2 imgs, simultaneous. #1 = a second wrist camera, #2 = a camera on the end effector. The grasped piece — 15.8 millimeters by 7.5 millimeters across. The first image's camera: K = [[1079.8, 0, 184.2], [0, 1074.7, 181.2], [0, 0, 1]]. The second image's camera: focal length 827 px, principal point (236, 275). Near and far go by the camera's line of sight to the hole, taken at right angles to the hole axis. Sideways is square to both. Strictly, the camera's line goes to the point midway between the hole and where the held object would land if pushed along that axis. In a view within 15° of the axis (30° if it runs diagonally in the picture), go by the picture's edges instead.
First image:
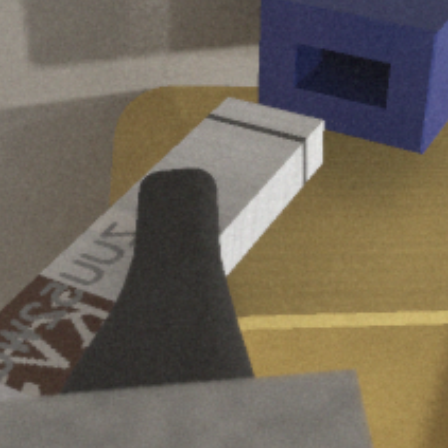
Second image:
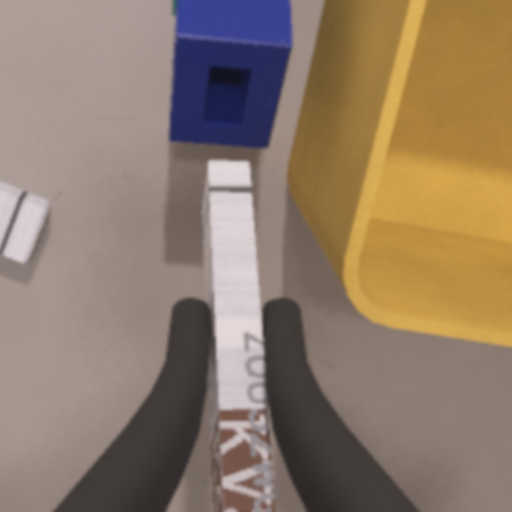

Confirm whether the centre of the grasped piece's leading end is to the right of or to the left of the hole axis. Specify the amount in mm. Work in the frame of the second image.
0.2 mm left

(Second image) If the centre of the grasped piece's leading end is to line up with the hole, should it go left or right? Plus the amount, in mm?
0.2 mm right

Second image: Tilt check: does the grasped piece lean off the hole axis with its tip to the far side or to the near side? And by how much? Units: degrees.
1 degree to the near side

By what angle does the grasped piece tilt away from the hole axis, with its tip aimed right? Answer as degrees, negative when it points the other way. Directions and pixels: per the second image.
-3

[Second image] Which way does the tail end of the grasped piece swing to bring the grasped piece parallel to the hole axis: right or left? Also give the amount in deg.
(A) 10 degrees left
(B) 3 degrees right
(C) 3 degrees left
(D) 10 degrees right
C

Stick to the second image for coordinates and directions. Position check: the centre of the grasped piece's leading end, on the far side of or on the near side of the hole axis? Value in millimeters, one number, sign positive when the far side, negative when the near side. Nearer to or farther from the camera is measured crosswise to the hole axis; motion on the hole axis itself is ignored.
1.6

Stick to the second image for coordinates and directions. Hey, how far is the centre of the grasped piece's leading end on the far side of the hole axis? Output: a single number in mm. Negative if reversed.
1.6

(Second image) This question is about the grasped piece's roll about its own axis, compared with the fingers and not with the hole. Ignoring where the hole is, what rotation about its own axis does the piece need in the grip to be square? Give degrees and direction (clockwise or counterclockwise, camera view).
6° counterclockwise

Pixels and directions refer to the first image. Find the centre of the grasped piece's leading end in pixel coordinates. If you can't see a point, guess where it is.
(276, 127)

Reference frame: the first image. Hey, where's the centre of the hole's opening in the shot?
(340, 75)

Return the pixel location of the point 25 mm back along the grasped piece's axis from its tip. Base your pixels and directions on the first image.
(194, 213)

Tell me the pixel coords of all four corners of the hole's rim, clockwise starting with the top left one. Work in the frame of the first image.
(296, 42), (390, 63), (385, 108), (293, 87)

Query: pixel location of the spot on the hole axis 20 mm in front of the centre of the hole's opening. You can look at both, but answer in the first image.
(289, 126)

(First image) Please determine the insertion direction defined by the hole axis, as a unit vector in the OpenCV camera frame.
[0.49, -0.46, 0.74]

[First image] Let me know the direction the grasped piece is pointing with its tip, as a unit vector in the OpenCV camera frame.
[0.50, -0.50, 0.70]

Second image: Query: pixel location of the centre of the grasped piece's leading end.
(224, 184)

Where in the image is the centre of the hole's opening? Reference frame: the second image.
(226, 97)

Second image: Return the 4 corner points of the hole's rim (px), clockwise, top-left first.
(209, 65), (251, 69), (241, 126), (202, 123)

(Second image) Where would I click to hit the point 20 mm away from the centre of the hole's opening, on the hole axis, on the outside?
(225, 174)

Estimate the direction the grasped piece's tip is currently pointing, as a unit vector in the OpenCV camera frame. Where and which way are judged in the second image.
[-0.05, -0.86, 0.51]

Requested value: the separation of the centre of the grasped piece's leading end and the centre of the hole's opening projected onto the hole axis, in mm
21.1

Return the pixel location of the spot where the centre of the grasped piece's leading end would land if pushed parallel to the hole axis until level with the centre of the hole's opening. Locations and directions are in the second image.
(225, 103)

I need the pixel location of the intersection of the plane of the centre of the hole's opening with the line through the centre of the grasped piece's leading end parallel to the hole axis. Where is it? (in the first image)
(331, 73)
